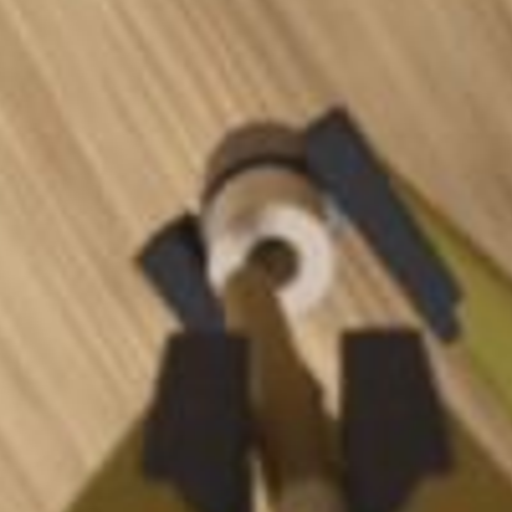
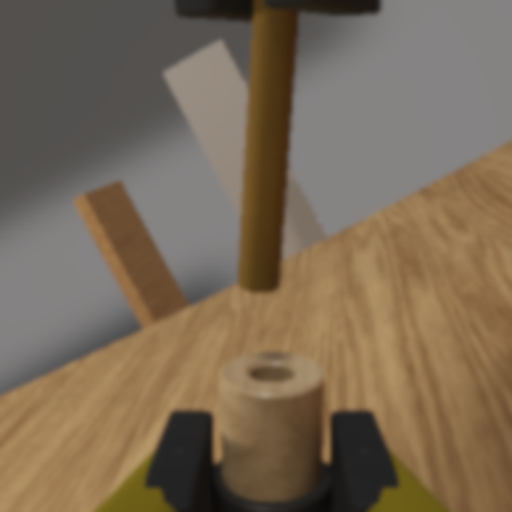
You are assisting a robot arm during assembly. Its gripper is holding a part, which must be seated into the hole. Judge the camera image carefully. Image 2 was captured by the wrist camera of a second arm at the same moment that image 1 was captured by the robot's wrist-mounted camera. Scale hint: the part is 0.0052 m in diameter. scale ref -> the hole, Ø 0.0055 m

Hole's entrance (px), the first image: [273, 263]
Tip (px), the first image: [248, 288]
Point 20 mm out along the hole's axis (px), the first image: [279, 332]
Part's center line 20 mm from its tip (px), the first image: [269, 367]
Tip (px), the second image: [258, 286]
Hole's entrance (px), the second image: [272, 371]
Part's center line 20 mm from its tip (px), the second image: [269, 120]
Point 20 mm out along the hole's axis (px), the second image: [272, 210]
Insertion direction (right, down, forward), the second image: [0.00, 0.99, 0.13]
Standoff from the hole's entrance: 10 mm
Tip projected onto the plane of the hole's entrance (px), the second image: [258, 363]
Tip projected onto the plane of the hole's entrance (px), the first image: [247, 256]
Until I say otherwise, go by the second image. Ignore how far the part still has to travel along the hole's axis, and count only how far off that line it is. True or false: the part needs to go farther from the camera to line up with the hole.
False
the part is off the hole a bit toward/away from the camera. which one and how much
away, 2 mm
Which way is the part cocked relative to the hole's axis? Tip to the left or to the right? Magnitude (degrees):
4° left
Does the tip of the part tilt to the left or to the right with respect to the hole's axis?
Left
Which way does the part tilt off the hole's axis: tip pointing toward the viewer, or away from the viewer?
Away
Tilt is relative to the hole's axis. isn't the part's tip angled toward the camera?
no
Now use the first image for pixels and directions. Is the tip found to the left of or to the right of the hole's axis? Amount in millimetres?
3 mm left
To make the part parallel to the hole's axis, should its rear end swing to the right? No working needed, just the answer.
No
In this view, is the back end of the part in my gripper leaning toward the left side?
No
